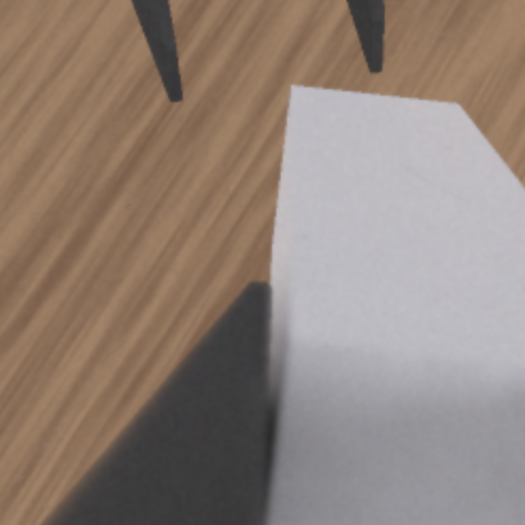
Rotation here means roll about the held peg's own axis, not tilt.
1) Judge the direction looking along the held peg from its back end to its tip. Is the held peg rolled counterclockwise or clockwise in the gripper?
Clockwise
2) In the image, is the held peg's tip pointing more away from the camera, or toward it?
Away
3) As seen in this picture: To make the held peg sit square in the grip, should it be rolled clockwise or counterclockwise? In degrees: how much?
4° counterclockwise
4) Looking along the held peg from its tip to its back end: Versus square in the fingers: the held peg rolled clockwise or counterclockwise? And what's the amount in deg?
4° counterclockwise
